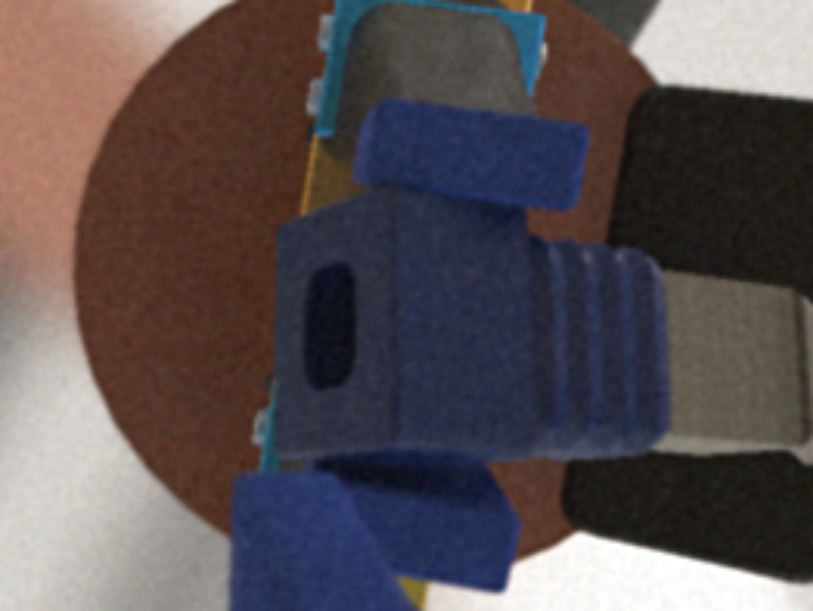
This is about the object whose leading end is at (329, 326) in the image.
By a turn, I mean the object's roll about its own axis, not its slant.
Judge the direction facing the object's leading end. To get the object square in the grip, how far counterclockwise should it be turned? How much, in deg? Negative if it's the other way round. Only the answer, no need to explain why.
-17
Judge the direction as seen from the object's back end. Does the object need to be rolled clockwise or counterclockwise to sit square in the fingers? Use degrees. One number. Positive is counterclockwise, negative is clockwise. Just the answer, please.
+17
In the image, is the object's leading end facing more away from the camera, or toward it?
toward
